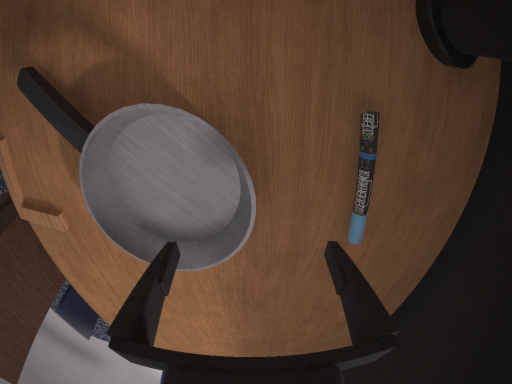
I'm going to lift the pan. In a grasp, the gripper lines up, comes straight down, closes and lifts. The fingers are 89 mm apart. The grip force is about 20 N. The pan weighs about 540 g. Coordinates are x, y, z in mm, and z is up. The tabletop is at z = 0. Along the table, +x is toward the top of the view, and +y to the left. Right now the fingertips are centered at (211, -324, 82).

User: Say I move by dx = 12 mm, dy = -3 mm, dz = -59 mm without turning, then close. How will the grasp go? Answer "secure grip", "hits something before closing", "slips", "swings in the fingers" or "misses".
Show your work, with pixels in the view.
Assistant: Open fingertips: (199, 184) and (310, 184)
Their height above the table: 23 mm
Way in: clear.
The fingers overlap it by 12 mm from their tips.
Width at the pads: 7 mm
Once gripped, the pads press on it about 10° from head-on.
Weight: about 540 g
Center of mass: (156, 185), 84 mm horizontally from the middle of where it's gripped
That's more twist than the pads can resist.
Answer: swings in the fingers

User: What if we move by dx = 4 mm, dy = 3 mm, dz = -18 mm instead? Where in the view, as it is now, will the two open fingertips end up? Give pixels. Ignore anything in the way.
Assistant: (179, 224) and (315, 224)

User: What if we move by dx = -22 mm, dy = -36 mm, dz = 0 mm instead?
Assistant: (240, 272) and (365, 264)

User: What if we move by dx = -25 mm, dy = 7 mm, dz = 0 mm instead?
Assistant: (178, 272) and (308, 273)

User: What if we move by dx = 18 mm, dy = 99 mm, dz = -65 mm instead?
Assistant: (101, 177) and (185, 175)
